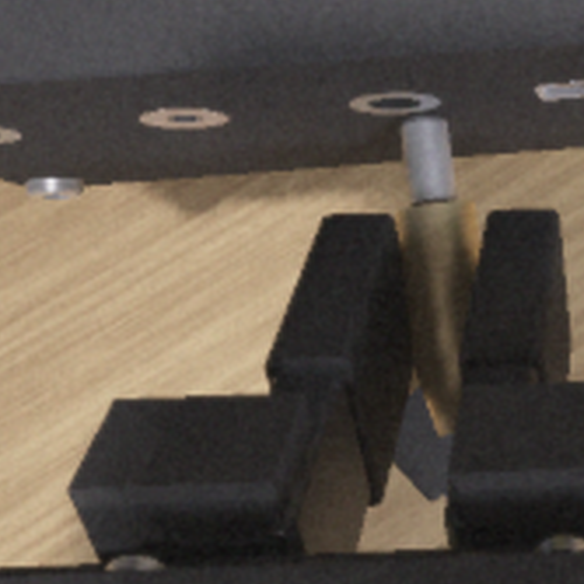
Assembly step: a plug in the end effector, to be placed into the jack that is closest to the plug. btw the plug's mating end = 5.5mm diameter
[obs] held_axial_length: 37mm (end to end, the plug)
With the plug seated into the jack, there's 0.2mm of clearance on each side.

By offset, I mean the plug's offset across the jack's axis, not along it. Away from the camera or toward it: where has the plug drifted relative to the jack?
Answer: Away from it
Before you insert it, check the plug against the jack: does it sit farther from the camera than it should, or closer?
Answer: Farther
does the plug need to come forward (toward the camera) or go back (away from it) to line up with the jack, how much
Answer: forward, 7 mm
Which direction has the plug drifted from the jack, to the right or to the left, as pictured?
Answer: It has drifted to the right.
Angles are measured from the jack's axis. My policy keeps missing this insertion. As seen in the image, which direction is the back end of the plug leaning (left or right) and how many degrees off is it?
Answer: Right, 4.5 degrees
